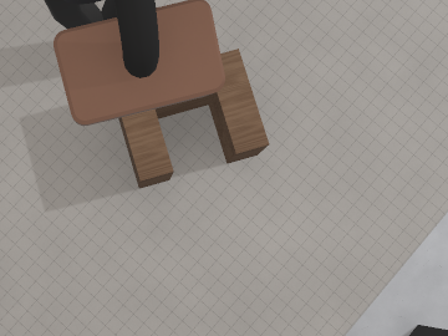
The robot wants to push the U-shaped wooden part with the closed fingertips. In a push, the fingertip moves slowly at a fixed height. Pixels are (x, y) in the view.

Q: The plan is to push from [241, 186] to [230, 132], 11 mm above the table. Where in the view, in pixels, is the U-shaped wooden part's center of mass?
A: [185, 113]

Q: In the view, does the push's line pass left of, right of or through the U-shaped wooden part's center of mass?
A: Right of it

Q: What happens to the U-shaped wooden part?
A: It slides, and turns counterclockwise by about 20° (seen from above).
